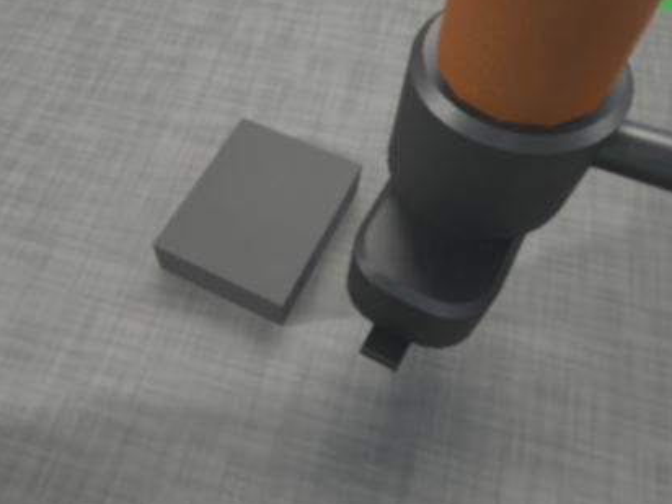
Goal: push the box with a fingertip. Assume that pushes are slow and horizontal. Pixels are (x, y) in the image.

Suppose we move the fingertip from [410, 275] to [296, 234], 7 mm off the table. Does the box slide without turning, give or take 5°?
Yes.
